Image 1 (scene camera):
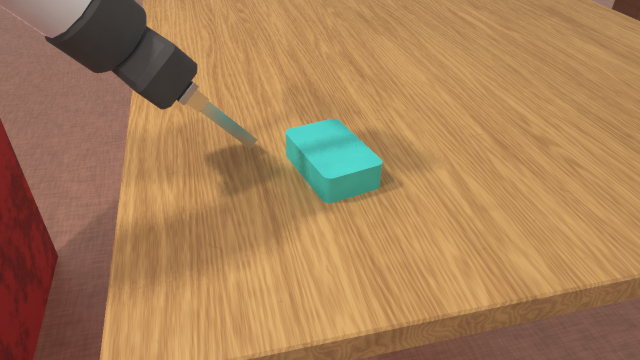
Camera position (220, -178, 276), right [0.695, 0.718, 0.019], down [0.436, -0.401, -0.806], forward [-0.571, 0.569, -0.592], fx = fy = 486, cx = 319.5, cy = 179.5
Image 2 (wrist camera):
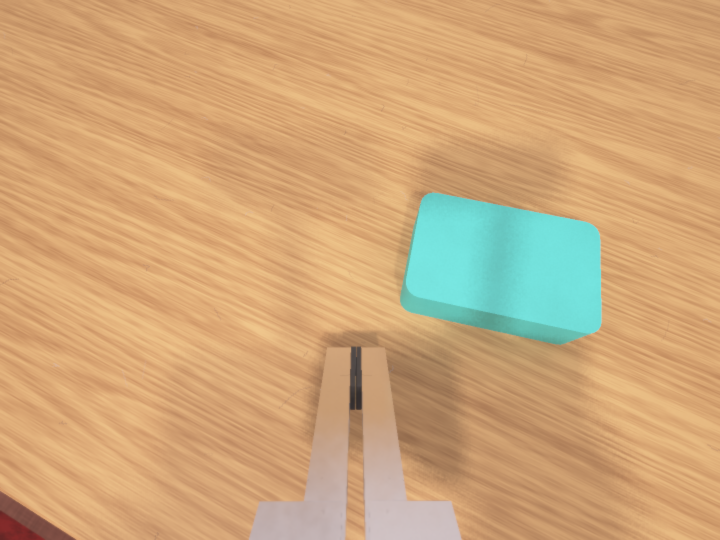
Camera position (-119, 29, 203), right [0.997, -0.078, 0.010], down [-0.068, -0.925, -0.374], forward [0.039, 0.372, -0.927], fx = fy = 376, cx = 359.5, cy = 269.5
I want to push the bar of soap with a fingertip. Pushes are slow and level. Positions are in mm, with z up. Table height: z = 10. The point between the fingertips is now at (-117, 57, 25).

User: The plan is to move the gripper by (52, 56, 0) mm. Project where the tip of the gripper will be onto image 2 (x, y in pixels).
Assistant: (445, 242)

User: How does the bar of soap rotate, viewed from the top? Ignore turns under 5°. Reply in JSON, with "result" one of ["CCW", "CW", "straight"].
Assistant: {"result": "CW"}

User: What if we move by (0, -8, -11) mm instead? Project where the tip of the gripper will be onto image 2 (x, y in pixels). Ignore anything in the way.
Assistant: (357, 377)

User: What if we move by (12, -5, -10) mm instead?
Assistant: (380, 368)

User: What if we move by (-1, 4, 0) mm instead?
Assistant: (353, 348)
